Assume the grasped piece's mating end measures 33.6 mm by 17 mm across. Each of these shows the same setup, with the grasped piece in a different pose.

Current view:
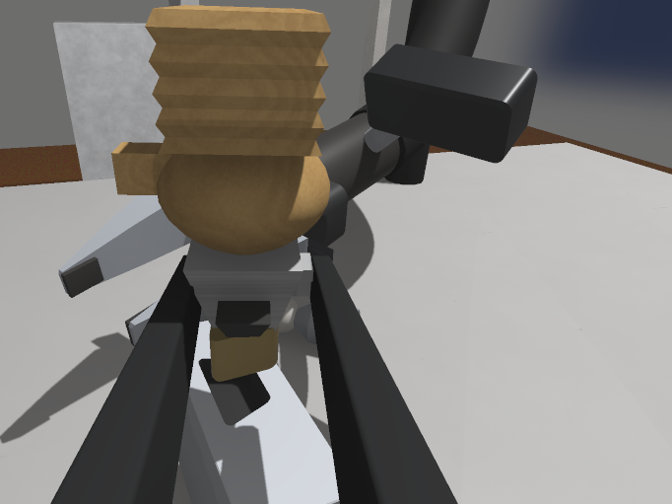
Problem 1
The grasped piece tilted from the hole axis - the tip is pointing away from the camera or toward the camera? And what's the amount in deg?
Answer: 0.0°
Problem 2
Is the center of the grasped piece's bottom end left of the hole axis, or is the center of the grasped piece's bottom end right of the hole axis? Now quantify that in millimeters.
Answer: 3.5 mm right
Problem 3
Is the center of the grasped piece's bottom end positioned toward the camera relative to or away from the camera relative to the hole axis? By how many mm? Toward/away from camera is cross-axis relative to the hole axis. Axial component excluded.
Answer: 12.7 mm toward
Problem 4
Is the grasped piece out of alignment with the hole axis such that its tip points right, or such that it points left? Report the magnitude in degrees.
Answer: 0.0°
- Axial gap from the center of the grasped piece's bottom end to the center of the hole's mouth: 26.4 mm

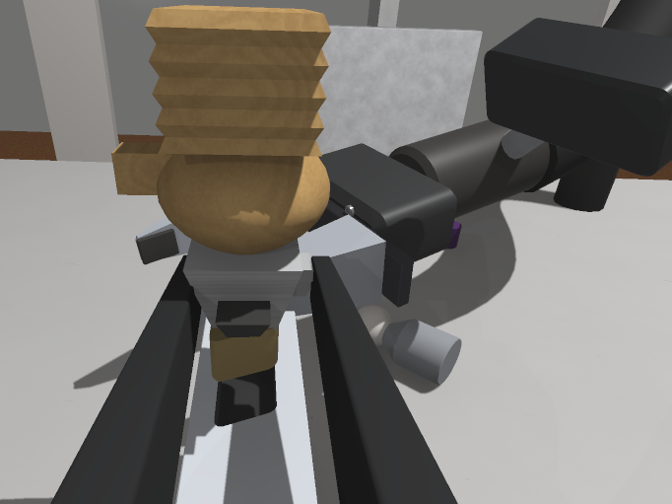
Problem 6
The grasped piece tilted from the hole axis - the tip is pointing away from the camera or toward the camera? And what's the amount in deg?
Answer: 0.0°
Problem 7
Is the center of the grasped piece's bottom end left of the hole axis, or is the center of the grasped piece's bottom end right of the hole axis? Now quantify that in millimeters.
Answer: 0.0 mm
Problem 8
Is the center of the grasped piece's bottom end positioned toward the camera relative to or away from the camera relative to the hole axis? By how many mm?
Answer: 0.0 mm
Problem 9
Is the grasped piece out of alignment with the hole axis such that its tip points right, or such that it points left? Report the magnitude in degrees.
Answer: 0.0°
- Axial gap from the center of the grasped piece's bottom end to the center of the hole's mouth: 15.0 mm

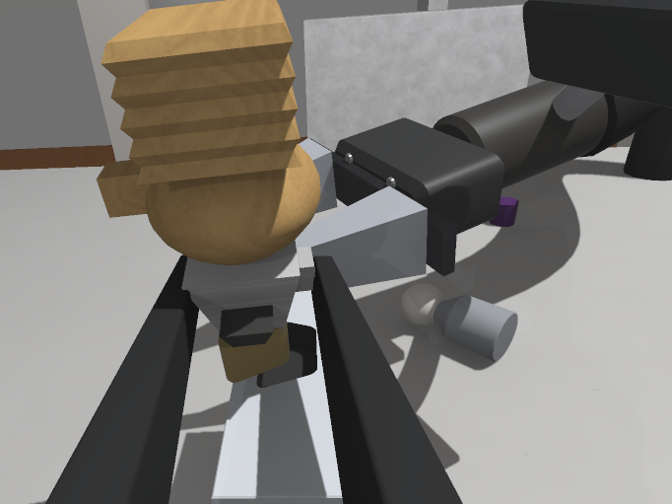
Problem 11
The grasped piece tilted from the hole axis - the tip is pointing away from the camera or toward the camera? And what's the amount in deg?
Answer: 5.5° away
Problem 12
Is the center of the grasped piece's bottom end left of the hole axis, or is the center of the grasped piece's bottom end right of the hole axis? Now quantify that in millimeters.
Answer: 8.5 mm left
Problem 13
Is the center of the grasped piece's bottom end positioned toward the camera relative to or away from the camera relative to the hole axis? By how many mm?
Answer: 5.6 mm toward
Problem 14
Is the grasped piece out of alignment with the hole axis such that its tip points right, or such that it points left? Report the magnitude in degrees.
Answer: 2.2° right
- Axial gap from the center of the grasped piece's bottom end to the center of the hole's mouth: 9.0 mm

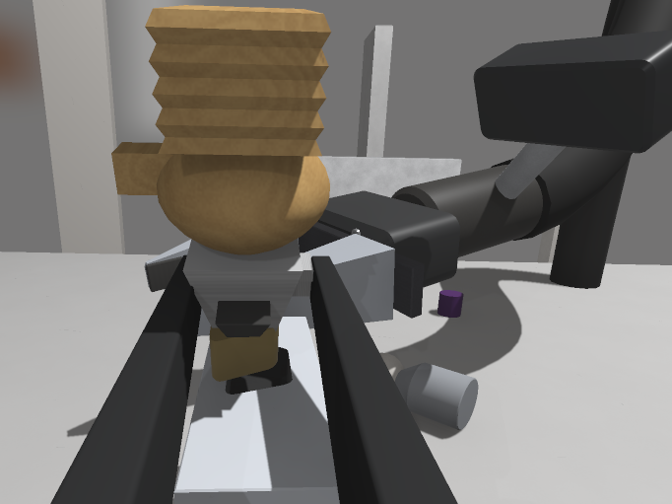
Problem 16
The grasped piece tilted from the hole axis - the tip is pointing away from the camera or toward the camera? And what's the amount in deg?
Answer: 14.1° away
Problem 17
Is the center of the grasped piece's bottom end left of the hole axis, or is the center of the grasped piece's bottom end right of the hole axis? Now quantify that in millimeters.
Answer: 3.7 mm left
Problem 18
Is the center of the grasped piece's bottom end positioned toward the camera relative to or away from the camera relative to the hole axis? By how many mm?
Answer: 2.9 mm away
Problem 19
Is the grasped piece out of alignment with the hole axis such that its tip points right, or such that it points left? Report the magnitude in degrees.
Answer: 0.2° right
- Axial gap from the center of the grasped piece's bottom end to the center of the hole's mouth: 5.2 mm

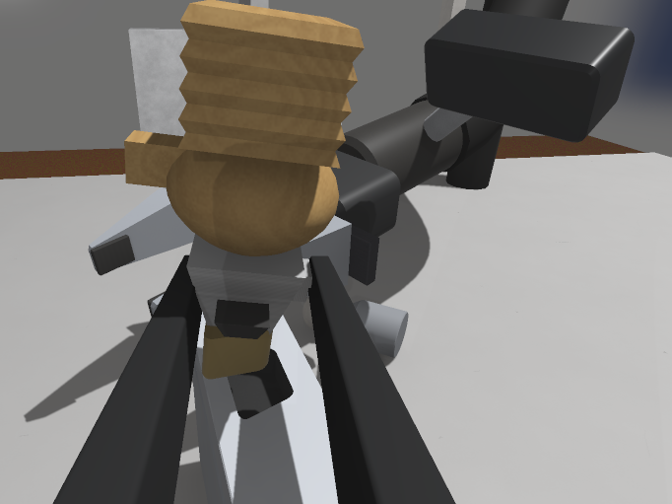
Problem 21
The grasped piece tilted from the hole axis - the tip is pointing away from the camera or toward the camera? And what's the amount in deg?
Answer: 1.6° away
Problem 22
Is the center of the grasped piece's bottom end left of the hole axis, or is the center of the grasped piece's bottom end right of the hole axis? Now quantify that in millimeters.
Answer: 5.5 mm left
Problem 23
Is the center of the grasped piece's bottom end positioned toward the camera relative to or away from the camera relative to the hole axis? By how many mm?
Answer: 0.8 mm toward
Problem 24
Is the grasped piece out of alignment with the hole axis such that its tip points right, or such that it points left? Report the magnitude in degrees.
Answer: 6.2° left
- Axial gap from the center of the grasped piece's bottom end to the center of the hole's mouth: 12.5 mm

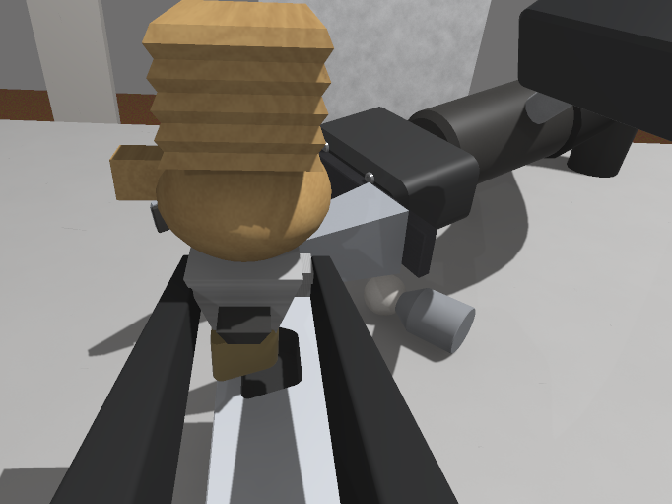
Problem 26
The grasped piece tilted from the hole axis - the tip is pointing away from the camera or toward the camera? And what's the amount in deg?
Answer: 0.0°
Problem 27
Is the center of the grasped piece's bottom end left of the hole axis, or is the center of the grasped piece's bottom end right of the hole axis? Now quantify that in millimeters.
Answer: 7.1 mm left
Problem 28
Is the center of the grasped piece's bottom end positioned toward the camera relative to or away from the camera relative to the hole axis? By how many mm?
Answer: 1.8 mm toward
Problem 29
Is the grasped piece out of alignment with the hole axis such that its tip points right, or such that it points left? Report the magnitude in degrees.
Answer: 0.0°
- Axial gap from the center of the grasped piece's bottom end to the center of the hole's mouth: 7.5 mm

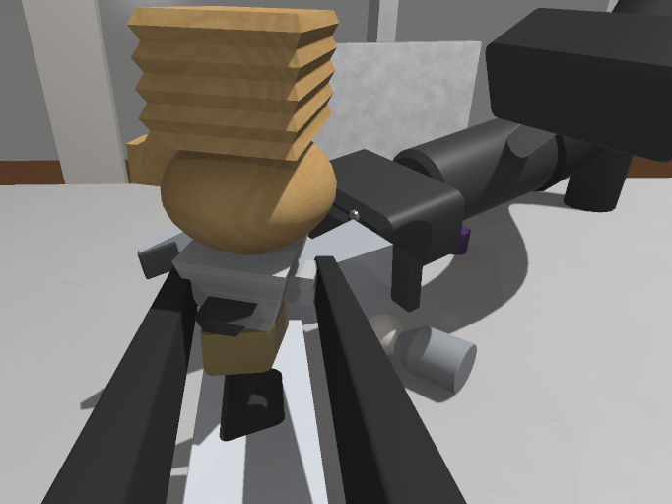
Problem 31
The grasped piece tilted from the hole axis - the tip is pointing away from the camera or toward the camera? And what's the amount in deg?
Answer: 2.2° away
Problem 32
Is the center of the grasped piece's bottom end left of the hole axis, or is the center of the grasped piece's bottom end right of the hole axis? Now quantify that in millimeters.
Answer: 0.4 mm right
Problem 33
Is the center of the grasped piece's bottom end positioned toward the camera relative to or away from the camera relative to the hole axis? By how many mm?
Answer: 6.1 mm away
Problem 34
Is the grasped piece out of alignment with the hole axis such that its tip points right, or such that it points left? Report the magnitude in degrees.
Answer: 2.3° left
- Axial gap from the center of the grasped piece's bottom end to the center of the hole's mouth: 13.9 mm

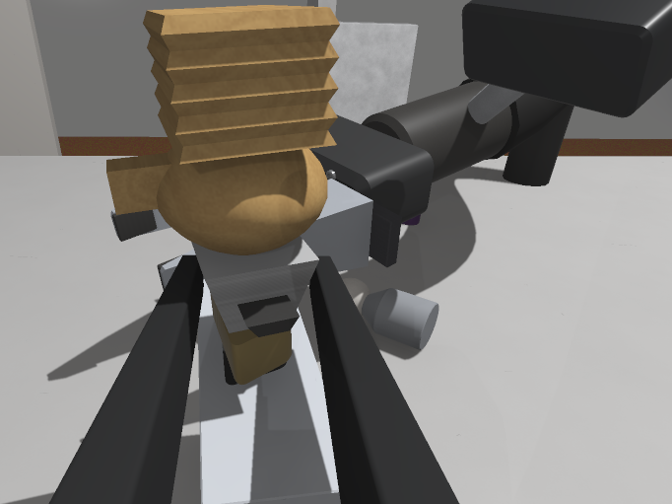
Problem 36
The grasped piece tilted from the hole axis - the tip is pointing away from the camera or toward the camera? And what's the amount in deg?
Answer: 0.4° away
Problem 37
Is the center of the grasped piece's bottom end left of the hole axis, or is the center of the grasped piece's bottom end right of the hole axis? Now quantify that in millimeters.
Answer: 0.2 mm right
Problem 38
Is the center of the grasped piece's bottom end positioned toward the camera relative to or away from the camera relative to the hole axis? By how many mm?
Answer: 2.8 mm toward
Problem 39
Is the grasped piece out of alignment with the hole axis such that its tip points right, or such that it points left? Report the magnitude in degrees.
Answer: 3.6° right
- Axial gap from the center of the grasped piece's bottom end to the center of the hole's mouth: 2.4 mm
